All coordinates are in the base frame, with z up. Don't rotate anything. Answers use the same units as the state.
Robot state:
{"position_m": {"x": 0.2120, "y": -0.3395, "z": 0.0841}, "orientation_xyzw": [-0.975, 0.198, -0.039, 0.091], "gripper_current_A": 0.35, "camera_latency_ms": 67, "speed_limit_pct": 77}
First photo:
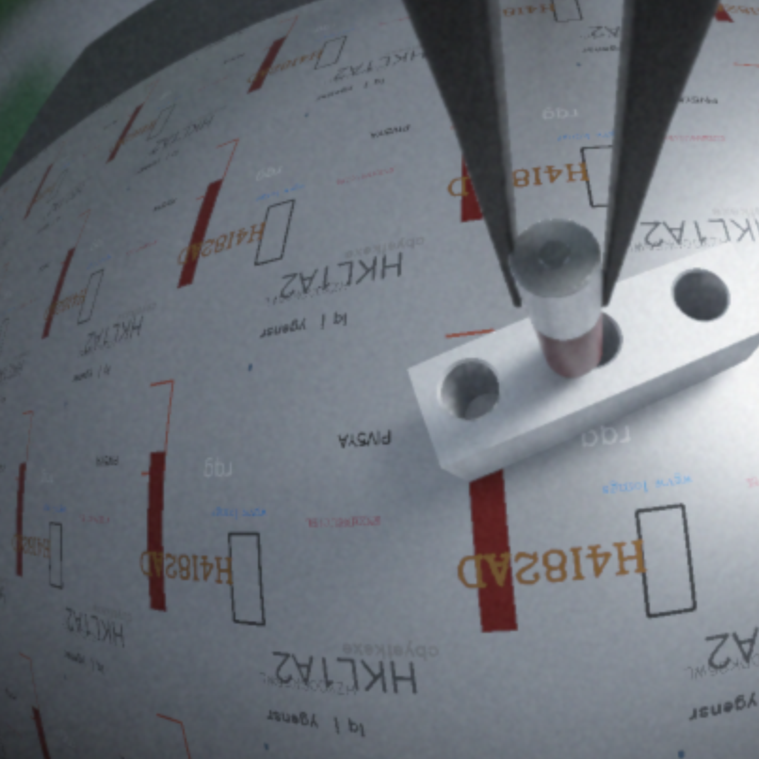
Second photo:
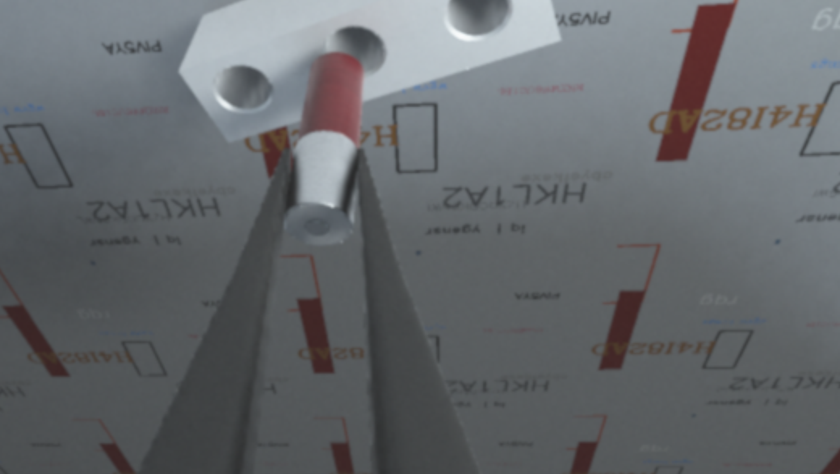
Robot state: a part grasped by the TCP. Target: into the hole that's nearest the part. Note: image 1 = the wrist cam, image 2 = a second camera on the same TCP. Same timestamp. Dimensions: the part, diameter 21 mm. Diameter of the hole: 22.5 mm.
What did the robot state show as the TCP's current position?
{"x": 0.2120, "y": -0.3395, "z": 0.0841}
